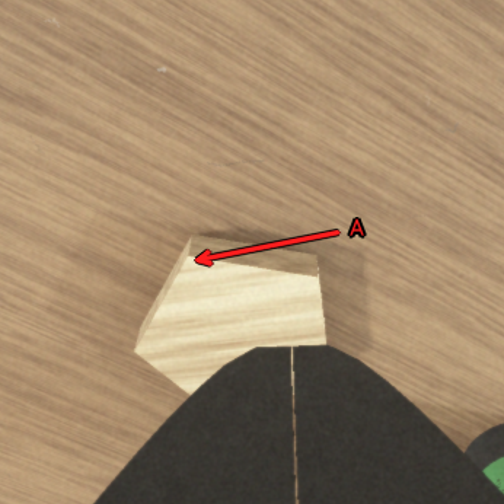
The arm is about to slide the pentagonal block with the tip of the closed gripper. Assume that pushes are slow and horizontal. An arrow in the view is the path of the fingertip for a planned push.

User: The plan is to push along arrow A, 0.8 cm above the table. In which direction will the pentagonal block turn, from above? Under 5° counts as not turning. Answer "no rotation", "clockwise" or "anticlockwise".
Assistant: anticlockwise
